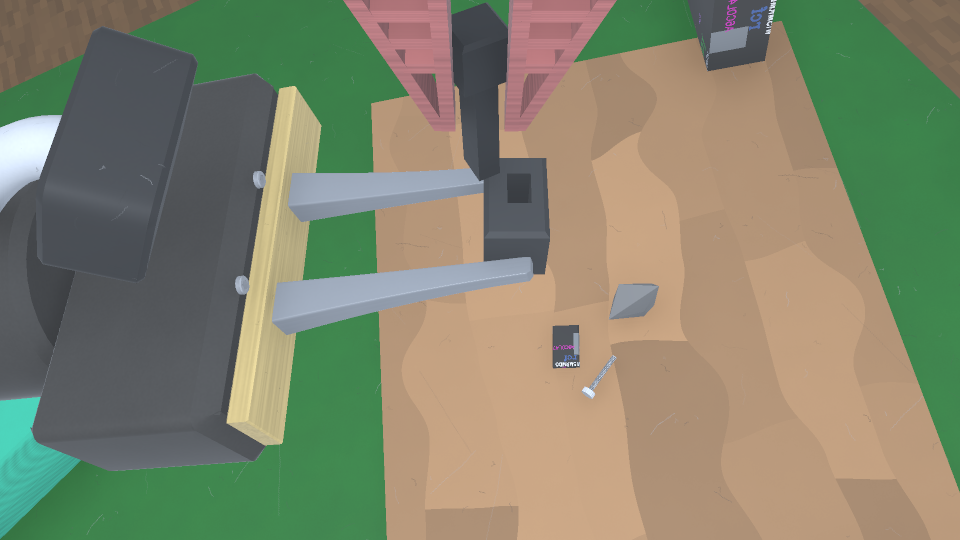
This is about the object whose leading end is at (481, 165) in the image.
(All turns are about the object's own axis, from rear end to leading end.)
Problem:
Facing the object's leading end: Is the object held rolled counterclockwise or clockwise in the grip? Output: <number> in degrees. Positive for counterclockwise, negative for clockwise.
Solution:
-27
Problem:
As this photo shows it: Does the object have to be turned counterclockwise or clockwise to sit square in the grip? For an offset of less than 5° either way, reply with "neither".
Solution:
Clockwise
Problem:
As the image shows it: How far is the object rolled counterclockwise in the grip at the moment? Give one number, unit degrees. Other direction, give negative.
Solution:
27
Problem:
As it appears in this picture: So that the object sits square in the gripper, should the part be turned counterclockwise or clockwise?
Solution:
Clockwise
